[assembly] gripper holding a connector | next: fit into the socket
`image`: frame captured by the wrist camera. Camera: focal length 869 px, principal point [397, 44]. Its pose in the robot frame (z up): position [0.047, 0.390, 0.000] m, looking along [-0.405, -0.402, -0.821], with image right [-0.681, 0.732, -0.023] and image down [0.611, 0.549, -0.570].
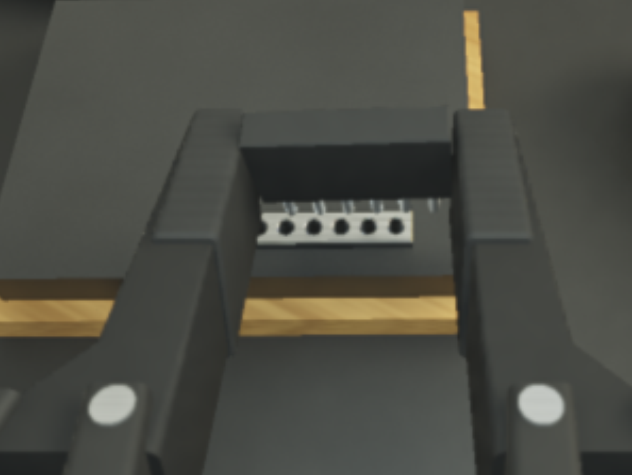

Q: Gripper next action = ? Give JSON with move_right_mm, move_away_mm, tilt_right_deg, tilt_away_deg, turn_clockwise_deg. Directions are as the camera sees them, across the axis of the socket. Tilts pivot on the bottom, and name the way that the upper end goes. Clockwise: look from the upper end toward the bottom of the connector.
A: {"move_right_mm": -6.9, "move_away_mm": 1.6, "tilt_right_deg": 2, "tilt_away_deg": 0, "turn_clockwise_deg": 0}
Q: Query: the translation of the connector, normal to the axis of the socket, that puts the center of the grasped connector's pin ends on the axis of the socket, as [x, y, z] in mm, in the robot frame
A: [4.7, -5.3, 0.0]
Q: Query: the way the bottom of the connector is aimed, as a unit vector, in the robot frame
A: [-0.02, 0.03, -1.00]
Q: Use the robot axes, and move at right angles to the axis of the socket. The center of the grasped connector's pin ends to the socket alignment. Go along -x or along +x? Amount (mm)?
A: +x, 5 mm
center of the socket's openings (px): [327, 226]
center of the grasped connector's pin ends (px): [363, 209]
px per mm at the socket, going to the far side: 5.0
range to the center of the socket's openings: 16.5 cm
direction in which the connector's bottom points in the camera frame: [0.06, 0.57, 0.82]
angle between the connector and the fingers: 66°
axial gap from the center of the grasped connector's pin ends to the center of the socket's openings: 8 mm
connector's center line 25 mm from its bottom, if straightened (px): [353, 141]
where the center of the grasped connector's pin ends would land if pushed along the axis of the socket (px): [365, 226]
